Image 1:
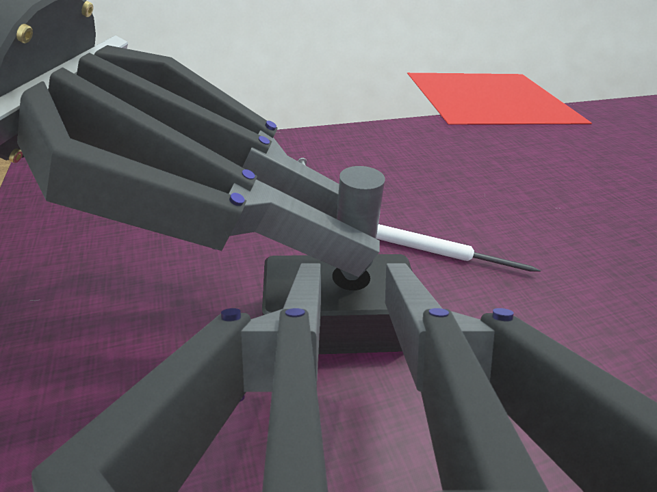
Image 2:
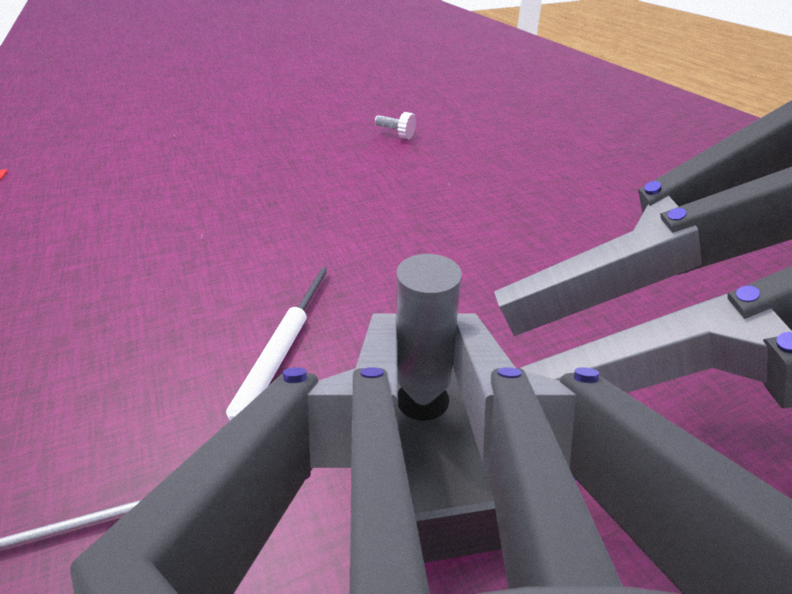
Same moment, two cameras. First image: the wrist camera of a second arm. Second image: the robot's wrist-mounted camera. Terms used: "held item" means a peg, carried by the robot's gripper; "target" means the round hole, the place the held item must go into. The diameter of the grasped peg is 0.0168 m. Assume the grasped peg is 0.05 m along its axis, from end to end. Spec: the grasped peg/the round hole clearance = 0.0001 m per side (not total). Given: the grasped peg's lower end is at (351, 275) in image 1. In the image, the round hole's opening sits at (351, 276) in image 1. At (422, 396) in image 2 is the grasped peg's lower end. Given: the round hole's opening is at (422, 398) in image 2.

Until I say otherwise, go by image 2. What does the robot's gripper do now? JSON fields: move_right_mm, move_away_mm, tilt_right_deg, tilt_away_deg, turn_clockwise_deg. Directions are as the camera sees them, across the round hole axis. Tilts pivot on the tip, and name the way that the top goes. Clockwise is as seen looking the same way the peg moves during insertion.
{"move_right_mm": 0.0, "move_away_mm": 0.0, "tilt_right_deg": 0, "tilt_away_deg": 0, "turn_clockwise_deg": 0}
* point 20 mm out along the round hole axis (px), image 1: (355, 241)
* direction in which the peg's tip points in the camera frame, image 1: [-0.05, 0.77, 0.63]
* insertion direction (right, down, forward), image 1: [-0.05, 0.77, 0.63]
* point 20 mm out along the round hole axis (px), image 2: (424, 355)
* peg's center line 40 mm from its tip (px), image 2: (427, 300)
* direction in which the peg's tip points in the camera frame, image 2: [0.00, 0.78, 0.63]
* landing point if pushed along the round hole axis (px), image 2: (422, 398)
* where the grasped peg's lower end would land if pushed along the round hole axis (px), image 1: (351, 276)
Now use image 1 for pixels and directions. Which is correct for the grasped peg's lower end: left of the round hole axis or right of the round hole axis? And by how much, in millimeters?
0 mm
